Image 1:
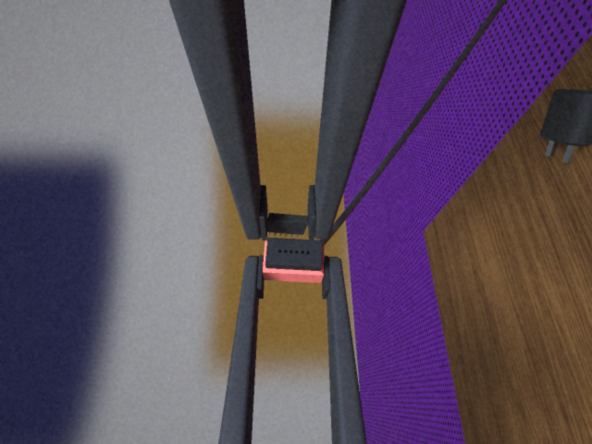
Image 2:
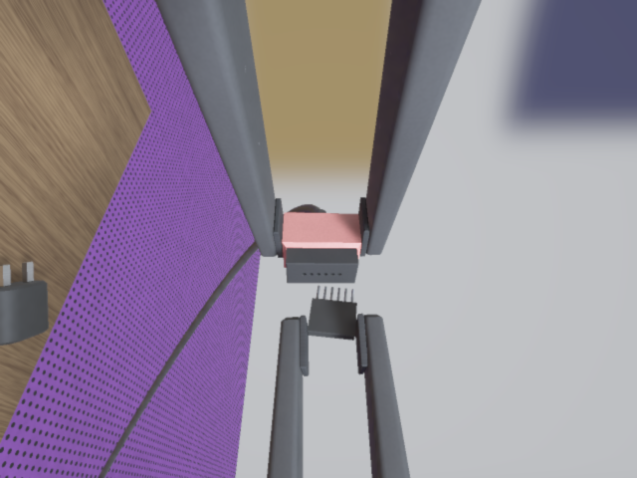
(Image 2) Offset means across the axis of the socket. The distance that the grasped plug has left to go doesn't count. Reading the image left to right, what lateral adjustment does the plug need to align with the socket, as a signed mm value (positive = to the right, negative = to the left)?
-5 mm

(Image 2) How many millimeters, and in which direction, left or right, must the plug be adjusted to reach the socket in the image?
5 mm, left

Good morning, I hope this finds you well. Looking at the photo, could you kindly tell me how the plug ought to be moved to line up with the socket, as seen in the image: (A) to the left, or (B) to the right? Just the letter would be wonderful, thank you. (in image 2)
A

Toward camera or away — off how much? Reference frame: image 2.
8 mm away from the camera.

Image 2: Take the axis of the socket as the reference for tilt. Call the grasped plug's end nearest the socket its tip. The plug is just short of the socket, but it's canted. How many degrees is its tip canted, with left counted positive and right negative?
-8°

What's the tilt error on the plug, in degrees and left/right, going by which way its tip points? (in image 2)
8° right

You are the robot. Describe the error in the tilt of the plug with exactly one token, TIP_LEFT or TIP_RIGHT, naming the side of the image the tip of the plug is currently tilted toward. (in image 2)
TIP_RIGHT
